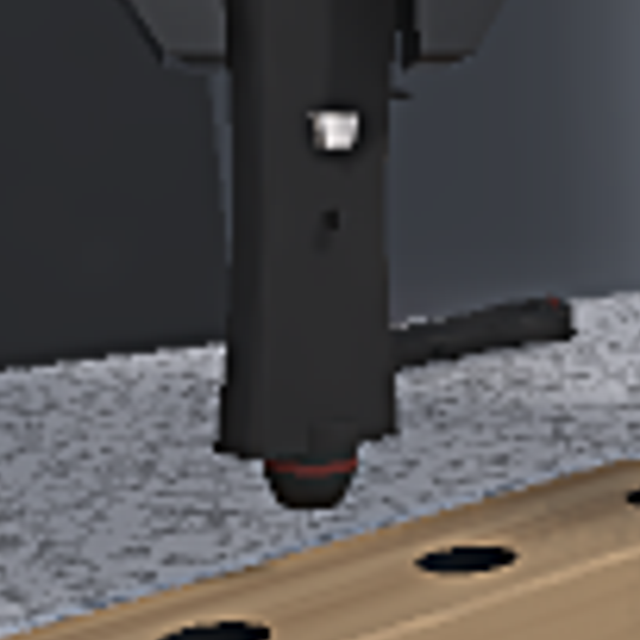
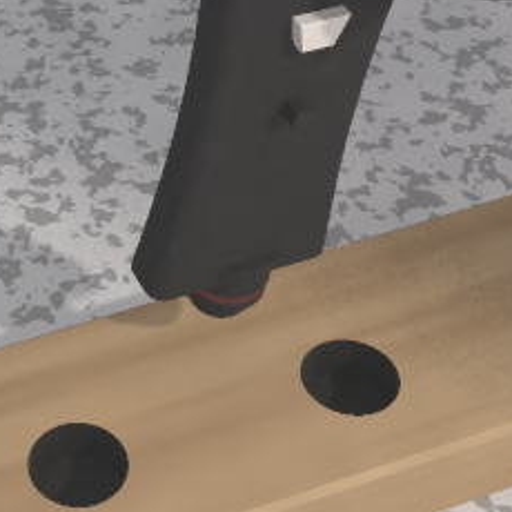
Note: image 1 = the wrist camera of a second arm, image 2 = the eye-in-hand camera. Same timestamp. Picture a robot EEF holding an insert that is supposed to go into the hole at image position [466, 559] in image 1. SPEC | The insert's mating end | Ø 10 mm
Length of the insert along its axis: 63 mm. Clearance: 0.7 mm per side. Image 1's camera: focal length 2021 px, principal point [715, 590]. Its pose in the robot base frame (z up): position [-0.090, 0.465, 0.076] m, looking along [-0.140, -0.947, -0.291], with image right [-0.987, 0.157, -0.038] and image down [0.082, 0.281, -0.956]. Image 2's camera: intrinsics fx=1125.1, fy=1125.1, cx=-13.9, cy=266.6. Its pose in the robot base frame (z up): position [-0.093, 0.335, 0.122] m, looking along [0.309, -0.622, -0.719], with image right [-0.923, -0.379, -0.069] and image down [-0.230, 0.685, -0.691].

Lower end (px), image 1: [309, 503]
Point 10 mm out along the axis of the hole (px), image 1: [459, 474]
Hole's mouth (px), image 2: [349, 376]
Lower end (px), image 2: [217, 295]
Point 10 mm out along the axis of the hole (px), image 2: [364, 320]
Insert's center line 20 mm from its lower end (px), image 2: [250, 173]
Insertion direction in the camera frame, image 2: [0.07, 0.69, 0.72]
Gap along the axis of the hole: 7.8 mm
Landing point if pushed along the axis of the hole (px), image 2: [212, 338]
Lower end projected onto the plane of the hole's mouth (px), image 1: [316, 570]

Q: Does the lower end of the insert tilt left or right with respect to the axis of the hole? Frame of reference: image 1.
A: Left

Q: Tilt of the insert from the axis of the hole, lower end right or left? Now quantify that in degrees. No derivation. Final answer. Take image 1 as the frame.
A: 6° left
